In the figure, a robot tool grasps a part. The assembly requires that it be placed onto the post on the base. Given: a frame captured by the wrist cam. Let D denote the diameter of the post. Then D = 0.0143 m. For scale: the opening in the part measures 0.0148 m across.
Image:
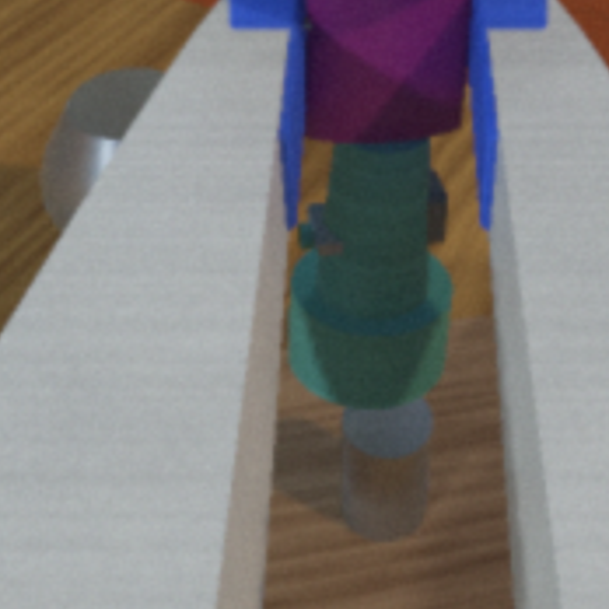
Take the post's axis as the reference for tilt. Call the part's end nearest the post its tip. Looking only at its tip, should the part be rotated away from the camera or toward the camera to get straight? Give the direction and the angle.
Away from the camera, 8°
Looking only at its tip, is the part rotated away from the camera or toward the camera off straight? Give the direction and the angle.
Toward the camera, 8°
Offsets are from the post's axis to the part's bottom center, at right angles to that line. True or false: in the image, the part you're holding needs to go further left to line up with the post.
False
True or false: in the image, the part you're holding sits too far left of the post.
True
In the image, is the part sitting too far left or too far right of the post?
Left
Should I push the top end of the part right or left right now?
Left
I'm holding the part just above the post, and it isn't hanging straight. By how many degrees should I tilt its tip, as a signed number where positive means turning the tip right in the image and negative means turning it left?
2°
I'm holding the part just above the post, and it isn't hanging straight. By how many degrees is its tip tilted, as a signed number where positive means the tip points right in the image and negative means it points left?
-2°
